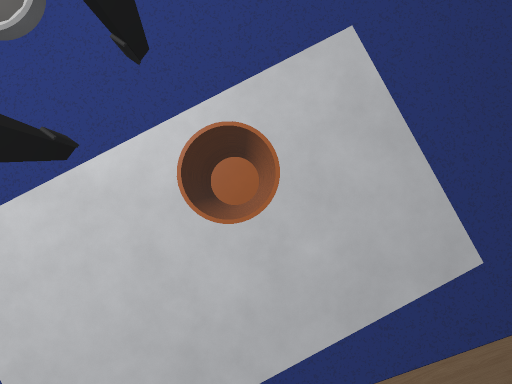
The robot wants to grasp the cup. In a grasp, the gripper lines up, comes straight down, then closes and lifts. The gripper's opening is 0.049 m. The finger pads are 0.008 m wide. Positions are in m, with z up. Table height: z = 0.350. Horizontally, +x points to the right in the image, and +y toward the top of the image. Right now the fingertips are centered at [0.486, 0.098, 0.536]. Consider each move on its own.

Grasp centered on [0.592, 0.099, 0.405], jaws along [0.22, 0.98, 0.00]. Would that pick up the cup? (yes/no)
no

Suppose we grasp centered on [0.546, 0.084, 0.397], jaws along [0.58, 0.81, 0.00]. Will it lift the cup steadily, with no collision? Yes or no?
No

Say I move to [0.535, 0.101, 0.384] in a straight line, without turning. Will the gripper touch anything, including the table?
Yes

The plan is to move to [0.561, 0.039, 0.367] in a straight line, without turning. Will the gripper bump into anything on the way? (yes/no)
yes
